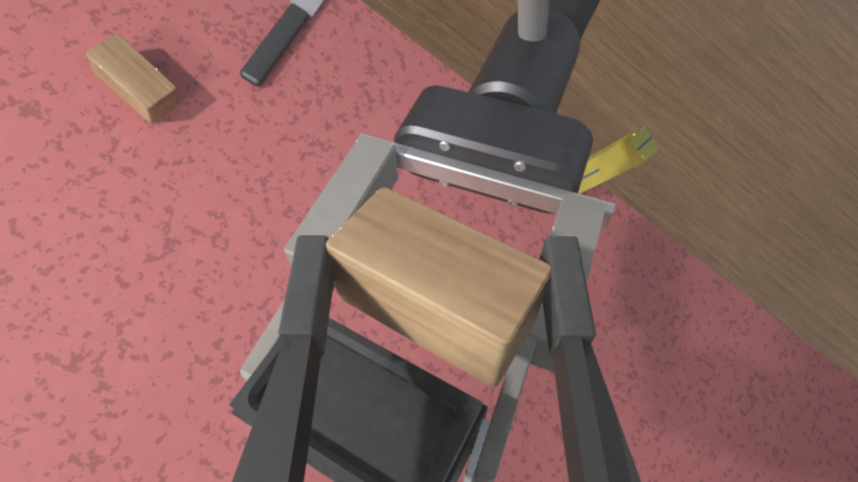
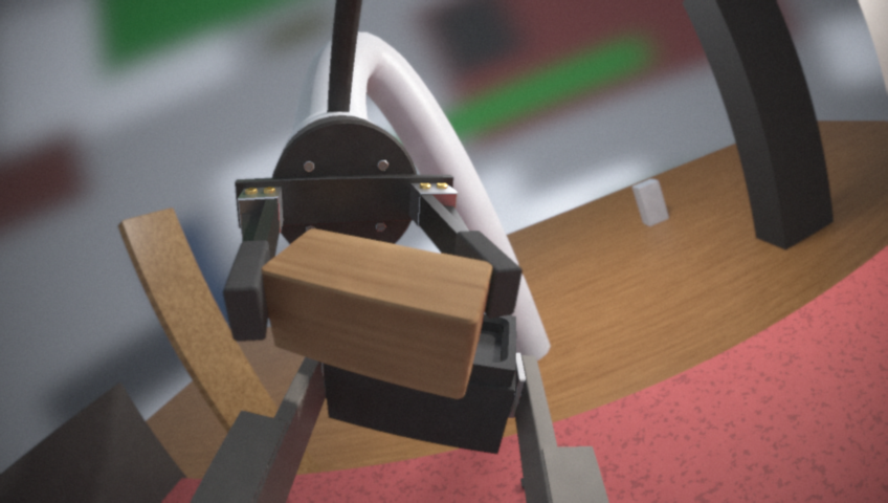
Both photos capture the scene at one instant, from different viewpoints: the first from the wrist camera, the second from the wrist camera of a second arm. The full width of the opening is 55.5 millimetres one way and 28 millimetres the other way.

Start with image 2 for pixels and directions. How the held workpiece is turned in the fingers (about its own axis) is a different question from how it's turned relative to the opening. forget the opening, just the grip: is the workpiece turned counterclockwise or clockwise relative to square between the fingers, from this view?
clockwise

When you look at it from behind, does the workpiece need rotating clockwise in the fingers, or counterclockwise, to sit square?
counterclockwise

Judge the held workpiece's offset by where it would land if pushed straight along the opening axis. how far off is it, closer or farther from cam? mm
closer, 30.9 mm

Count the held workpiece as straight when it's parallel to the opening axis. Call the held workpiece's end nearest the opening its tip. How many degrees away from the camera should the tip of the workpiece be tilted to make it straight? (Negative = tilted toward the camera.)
-8.2°

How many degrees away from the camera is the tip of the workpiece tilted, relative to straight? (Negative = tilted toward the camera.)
8.2°

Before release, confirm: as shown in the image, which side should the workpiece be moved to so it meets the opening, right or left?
Right

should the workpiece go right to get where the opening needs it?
yes

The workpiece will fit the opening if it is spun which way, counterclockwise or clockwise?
counterclockwise
